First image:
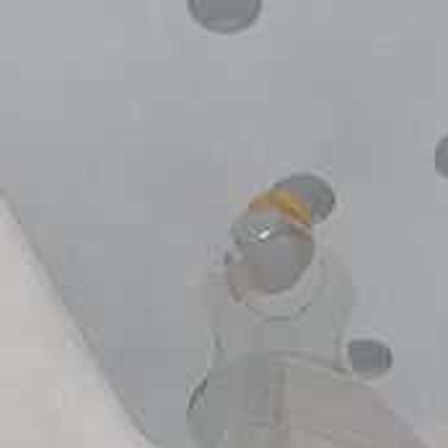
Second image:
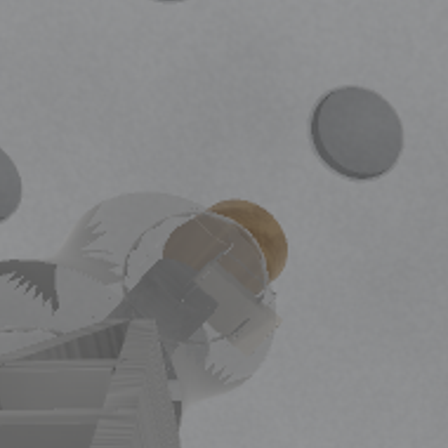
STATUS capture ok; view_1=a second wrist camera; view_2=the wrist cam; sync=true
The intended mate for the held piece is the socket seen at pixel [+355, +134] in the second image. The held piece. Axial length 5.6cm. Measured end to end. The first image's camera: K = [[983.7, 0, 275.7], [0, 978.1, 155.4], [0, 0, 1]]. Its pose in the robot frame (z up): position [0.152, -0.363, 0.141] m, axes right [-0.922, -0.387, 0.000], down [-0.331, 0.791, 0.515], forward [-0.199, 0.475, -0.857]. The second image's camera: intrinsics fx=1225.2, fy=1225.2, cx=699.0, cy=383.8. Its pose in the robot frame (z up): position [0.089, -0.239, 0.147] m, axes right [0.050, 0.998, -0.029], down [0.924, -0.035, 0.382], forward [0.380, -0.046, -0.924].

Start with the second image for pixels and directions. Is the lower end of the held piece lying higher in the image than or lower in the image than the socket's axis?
Lower

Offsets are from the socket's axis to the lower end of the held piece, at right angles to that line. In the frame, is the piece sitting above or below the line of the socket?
Below

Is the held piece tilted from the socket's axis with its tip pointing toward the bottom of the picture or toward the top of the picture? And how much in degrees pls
0 deg

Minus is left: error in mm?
-7.2 mm
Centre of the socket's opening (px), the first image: (301, 202)
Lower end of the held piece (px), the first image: (278, 216)
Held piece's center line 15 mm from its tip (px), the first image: (278, 282)
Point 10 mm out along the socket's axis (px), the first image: (303, 238)
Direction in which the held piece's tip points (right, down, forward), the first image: [0.00, -0.51, 0.86]
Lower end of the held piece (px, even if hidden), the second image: (243, 243)
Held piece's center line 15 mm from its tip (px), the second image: (182, 288)
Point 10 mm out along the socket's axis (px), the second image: (328, 152)
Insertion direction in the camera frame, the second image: [0.03, -0.38, 0.92]
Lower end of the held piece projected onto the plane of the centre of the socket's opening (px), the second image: (301, 200)
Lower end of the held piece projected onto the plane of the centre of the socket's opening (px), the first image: (278, 150)

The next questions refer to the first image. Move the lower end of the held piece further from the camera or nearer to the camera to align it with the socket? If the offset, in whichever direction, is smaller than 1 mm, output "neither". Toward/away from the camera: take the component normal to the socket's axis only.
Further

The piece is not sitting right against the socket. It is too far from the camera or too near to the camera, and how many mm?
Too near to the camera, by 9.9 mm.
